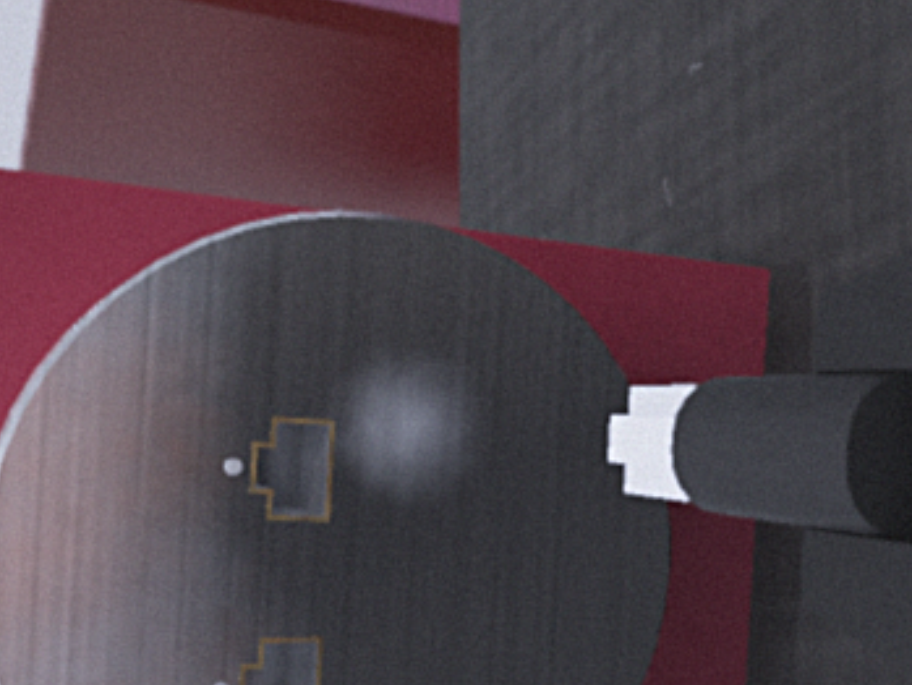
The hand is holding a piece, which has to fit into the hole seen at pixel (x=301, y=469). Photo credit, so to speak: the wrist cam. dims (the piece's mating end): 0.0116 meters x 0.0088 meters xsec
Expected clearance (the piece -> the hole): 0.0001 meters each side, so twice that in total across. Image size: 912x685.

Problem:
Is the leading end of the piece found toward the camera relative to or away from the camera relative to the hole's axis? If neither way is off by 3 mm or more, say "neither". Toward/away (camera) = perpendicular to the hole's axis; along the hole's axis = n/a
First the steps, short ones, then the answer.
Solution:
Tip at [653, 441], hole at [301, 469]
Gap along the axis ≈ 38.4 mm
Pushed straight in, it lands at [521, 433]
Its miss has a component of 215.2 px away from the camera
Scale that way ≈ 7.27 px/mm
Offset = 215.2 / 7.27 = 29.6 mm
=> away
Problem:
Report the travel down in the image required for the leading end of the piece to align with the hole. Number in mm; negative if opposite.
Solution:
7.9
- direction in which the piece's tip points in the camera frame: [-0.46, -0.03, 0.89]
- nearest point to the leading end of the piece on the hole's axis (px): [388, 487]
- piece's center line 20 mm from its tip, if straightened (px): [749, 446]
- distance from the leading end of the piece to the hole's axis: 30.6 mm
